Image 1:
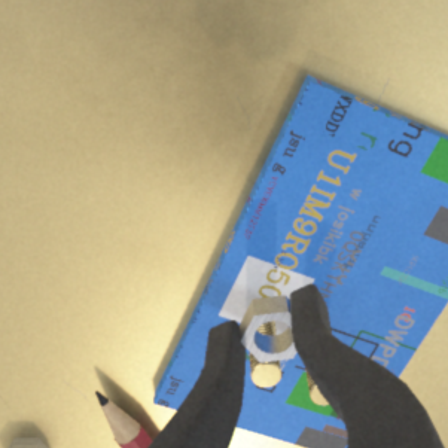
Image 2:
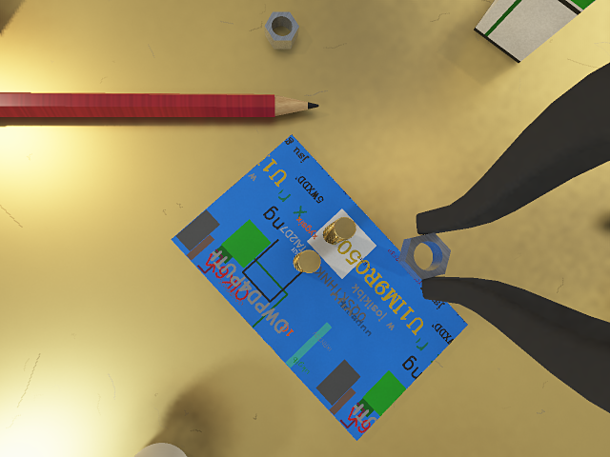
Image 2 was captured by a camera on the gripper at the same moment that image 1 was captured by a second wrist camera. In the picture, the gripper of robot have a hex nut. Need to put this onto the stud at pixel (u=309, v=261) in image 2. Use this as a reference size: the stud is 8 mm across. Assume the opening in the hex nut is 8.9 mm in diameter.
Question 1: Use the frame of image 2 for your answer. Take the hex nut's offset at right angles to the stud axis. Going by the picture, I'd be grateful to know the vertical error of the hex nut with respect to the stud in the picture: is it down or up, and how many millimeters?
Up, 1.5 mm

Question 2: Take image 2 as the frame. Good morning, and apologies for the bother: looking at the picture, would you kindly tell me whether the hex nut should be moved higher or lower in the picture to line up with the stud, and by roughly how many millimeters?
Lower, by 1.5 mm

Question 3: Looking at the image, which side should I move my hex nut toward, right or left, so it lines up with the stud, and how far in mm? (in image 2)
Left, 34.2 mm

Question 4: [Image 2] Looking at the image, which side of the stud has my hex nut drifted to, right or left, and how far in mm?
Right, 34.2 mm
